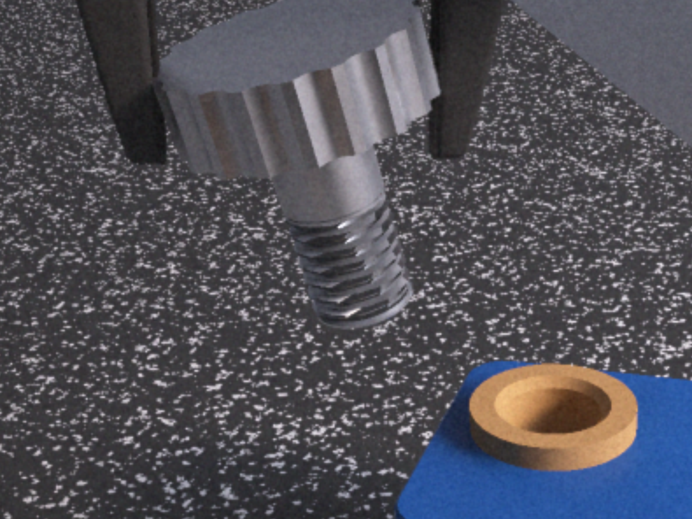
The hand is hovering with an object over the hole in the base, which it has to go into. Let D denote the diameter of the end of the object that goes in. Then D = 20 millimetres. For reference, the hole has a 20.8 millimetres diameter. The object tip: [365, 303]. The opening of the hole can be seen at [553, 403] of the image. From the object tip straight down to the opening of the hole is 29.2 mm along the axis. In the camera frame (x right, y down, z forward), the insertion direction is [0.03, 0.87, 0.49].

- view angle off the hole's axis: 60 degrees
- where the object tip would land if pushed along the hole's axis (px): [374, 432]
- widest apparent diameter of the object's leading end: 93 px
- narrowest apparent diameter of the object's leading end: 44 px

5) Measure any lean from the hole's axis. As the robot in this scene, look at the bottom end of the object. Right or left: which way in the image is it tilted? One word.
right

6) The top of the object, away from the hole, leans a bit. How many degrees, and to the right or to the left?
11° to the left
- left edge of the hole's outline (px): [504, 405]

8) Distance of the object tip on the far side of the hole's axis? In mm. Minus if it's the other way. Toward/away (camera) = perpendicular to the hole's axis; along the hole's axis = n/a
-9.6

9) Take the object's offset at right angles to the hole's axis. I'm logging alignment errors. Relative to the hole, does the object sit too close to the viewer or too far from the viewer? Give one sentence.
It sits too close to the viewer.

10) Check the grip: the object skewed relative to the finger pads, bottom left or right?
right
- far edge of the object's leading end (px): [366, 281]
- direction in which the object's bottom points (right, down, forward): [0.22, 0.81, 0.54]
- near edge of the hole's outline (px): [556, 429]
